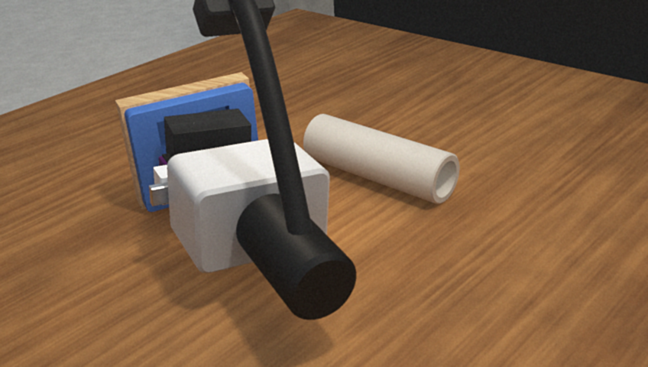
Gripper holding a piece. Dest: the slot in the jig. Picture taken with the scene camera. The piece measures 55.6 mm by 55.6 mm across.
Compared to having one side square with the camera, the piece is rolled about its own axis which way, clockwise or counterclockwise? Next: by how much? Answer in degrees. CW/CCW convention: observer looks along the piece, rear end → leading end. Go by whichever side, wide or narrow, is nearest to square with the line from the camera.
Clockwise, 26.7°
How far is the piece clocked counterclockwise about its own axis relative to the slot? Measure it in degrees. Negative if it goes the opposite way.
-6.2
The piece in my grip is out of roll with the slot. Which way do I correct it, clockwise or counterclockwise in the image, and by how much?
Counterclockwise, by 6.2°.
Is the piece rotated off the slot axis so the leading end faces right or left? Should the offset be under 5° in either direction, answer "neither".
neither
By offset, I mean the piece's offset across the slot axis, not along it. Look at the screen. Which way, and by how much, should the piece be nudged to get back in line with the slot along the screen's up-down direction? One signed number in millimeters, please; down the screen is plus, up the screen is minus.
+6.1 mm
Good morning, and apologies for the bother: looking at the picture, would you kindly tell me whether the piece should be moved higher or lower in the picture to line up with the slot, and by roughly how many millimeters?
Lower, by 6.1 mm
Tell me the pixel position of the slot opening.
(198, 147)
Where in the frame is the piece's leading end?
(202, 146)
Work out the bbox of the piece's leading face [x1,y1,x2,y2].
[163, 108, 239, 184]
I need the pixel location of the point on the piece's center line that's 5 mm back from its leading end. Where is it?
(204, 149)
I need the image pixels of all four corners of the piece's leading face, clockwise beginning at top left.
(163, 116), (238, 108), (239, 174), (168, 184)
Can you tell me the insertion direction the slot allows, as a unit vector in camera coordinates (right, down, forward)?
[-0.43, -0.43, 0.79]
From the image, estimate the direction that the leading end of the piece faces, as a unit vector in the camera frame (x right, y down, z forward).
[-0.38, -0.44, 0.81]
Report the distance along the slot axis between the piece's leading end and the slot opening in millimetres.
13.1 mm
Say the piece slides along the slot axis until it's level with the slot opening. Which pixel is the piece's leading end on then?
(197, 140)
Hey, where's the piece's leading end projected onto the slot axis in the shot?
(204, 154)
